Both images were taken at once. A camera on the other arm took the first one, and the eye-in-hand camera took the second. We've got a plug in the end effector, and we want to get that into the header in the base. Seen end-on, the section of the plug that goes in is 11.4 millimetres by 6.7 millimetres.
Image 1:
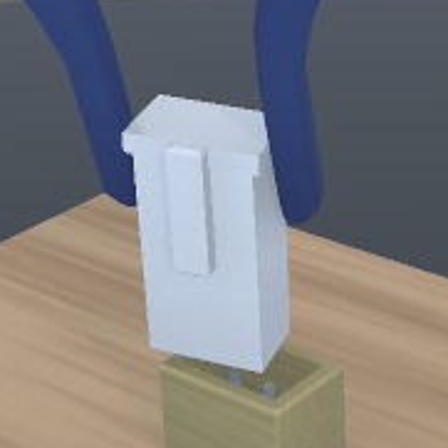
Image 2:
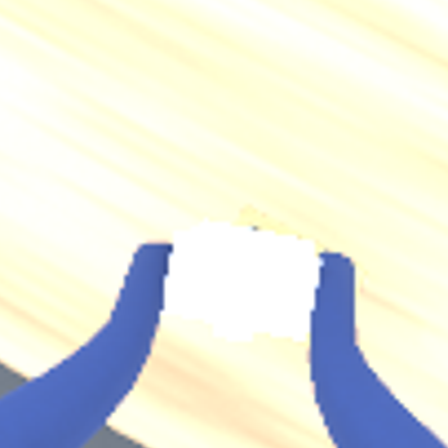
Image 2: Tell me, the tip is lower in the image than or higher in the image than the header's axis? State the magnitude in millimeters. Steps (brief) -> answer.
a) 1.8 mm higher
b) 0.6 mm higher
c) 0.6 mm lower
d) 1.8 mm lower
Tip at [252, 261], header at [284, 279]
Gap along the axis ≈ 1.1 mm
Pushed straight in, it lands at [253, 262]
Its miss has a component of 17.1 px toward the top of the picture
Scale that way ≈ 9.45 px/mm
Offset = 17.1 / 9.45 = 1.8 mm
=> a
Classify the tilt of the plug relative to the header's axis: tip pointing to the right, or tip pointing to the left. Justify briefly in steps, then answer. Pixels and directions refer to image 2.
Tip at [252, 261]
20 mm back along its center line: [242, 282]
If it were straight, that would be at [235, 254]
The difference has a component of 7.3 px to the right
At about 11.08 px/mm, that's 7.3 / 11.08 = 0.7 mm
Its back end leans asin(0.7 / 20) = 2° that way, so its tip points to the left
=> Left
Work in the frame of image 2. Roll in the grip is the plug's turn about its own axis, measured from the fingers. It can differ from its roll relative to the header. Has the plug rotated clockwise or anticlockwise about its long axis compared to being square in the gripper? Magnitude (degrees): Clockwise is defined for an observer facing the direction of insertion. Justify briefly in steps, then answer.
Across its tip, its midline runs from [199, 251] to [306, 272]
Square in the fingers, that would run from [198, 258] to [307, 265]
So it's rolled about 8° clockwise
=> Clockwise, 8 degrees
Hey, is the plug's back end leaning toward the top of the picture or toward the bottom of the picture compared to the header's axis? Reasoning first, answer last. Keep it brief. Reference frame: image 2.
Tip at [252, 261]
20 mm back along its center line: [242, 282]
If it were straight, that would be at [235, 254]
The difference has a component of 27.5 px toward the bottom of the picture
At about 11.0 px/mm, that's 27.5 / 11.0 = 2.5 mm
Its back end leans asin(2.5 / 20) = 7° that way, so its tip points toward the top of the picture
=> Down
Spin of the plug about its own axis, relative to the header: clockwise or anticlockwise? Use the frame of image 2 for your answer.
Anticlockwise
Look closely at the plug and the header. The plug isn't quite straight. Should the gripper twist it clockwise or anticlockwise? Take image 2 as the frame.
clockwise
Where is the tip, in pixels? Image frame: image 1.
[221, 341]
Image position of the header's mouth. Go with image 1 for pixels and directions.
[250, 363]
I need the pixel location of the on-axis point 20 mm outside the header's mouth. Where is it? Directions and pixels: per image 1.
[239, 166]
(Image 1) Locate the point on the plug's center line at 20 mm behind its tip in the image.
[209, 158]
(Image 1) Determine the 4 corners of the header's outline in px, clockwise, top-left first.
[178, 361], [229, 329], [323, 365], [274, 400]
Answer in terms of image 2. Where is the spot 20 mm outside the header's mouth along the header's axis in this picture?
[272, 275]
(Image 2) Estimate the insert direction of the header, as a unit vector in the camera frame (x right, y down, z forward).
[0.05, 0.28, 0.96]
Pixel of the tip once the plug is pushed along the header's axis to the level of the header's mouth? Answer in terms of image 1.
[221, 351]
